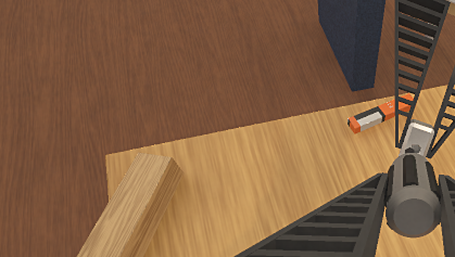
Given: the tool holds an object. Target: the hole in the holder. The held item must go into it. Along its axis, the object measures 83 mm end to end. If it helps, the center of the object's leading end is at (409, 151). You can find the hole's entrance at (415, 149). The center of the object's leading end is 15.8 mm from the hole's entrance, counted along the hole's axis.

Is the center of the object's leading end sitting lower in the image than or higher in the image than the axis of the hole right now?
higher
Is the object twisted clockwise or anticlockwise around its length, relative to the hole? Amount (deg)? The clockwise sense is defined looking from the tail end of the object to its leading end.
Can't tell exactly from this view: probably between 2° anticlockwise and 30° anticlockwise. I'd look again from closer, or from another side.
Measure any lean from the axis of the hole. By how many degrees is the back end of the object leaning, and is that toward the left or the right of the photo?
2°, toward the right.
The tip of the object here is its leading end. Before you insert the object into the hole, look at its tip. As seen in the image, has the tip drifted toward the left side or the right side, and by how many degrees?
The left side, 2 degrees
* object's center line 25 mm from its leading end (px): (410, 165)
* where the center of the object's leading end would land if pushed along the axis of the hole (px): (410, 145)
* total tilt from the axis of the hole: 3°
